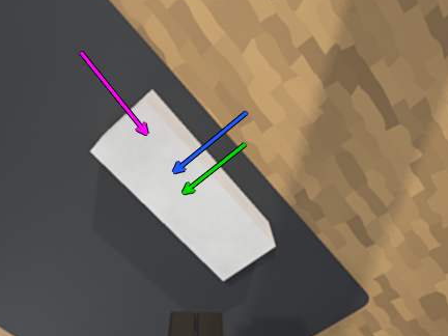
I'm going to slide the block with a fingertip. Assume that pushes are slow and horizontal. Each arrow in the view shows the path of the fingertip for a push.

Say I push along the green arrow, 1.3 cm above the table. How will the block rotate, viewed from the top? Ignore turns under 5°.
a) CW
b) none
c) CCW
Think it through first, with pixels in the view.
The push goes from (244, 144) to (184, 192).
In the view, it goes mostly left.
The center of mass is at (189, 190).
The push's line passes through the center of mass.
Pushing left, through the center of mass, slides it with almost no turn.
Answer: b
